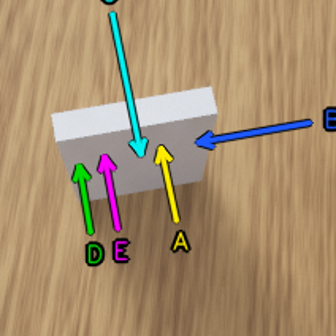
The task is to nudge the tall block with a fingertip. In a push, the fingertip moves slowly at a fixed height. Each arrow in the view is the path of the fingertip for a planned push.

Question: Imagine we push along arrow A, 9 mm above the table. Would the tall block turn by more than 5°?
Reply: Yes.
